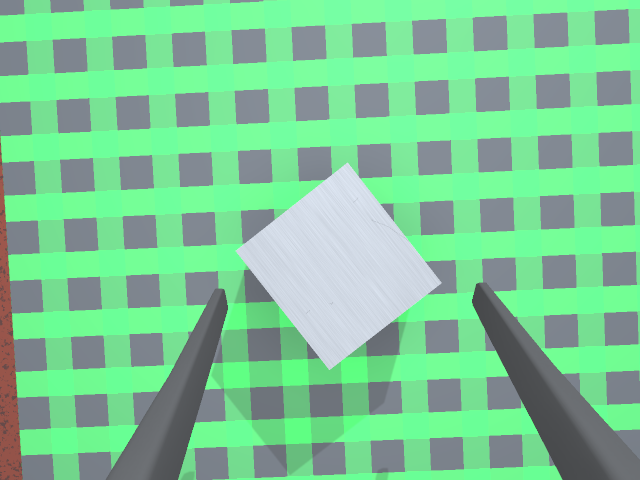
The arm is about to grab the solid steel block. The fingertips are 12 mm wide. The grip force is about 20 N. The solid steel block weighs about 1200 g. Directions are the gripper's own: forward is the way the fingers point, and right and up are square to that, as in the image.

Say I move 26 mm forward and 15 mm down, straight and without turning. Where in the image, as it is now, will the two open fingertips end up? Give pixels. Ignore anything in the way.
[243, 286] and [446, 281]

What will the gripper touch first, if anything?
Nothing
